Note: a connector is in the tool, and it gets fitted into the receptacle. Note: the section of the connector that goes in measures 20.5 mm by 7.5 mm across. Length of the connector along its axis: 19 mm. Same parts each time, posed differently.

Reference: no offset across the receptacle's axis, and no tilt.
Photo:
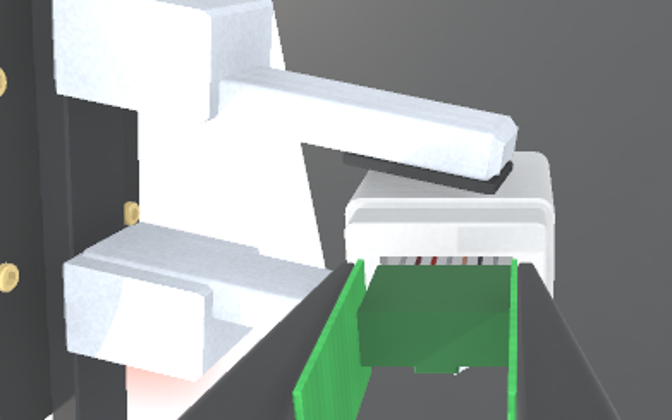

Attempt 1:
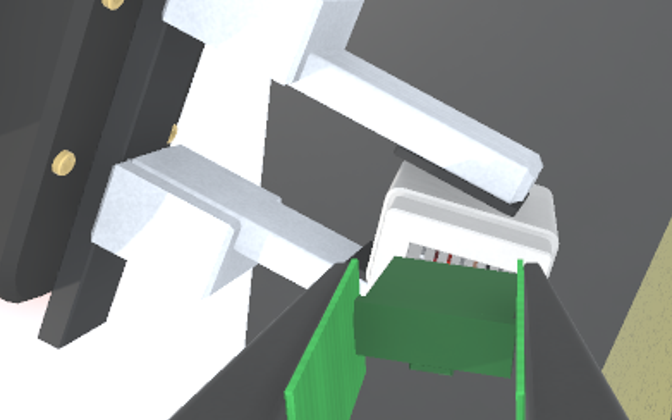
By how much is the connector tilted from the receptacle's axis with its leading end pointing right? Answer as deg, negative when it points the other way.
7
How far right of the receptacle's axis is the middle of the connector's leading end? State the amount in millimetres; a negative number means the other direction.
0.3
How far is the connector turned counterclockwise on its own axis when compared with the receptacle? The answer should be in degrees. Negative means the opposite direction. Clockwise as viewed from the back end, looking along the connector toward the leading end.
11
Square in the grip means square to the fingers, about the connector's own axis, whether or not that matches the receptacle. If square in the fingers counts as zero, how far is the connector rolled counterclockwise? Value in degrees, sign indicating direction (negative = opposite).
-6
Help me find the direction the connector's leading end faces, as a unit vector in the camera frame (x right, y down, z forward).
[0.12, -0.39, 0.91]
